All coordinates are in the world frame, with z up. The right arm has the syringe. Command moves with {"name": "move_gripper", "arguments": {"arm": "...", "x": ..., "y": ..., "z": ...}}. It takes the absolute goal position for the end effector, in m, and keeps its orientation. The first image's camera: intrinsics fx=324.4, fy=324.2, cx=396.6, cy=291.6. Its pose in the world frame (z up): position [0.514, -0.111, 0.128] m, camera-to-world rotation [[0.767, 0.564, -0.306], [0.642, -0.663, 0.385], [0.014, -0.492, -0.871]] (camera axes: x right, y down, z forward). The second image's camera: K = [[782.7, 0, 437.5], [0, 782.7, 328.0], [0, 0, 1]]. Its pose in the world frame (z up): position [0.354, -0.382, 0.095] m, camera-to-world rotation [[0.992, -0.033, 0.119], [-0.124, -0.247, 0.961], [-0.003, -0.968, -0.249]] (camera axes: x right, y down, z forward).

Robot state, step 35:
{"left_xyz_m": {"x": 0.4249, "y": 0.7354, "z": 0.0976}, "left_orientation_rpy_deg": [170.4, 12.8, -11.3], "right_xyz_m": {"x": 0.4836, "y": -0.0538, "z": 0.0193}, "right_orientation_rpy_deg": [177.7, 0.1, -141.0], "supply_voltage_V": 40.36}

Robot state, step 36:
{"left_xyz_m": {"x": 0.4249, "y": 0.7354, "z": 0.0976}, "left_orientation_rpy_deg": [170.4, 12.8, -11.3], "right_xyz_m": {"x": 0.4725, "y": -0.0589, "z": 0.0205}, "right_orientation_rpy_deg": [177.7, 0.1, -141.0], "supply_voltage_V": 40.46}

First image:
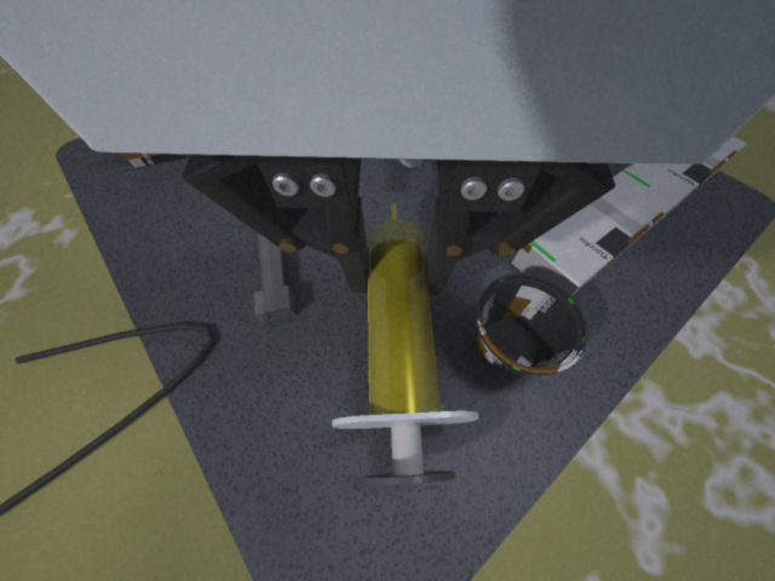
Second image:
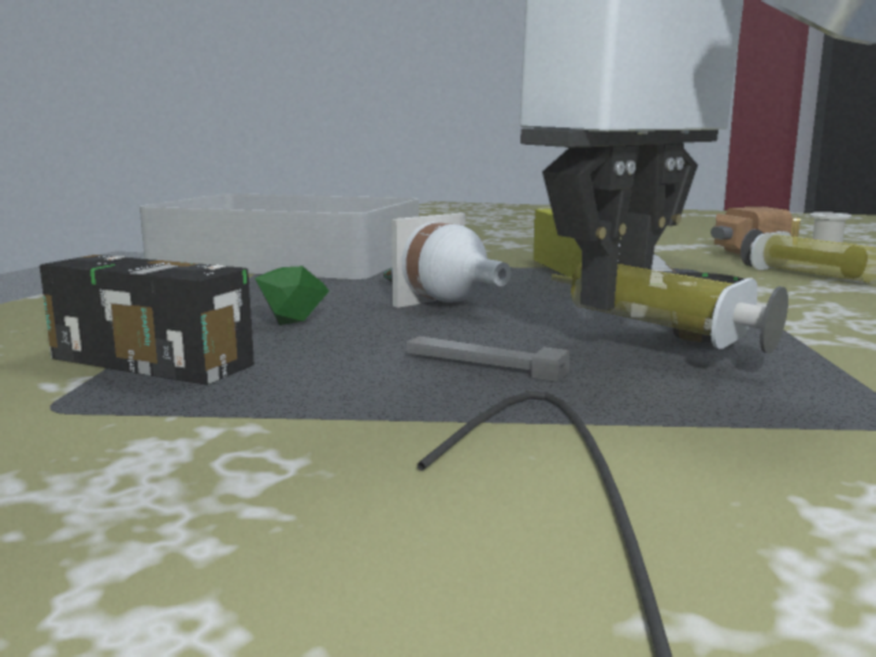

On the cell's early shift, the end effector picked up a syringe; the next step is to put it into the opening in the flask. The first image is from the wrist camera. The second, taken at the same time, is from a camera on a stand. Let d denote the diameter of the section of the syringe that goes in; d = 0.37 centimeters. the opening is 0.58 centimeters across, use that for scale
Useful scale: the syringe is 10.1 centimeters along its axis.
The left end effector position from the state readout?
{"x": 0.4249, "y": 0.7354, "z": 0.0976}

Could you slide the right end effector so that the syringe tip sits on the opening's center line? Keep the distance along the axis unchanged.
{"name": "move_gripper", "arguments": {"arm": "right", "x": 0.4749, "y": -0.0574, "z": 0.0162}}
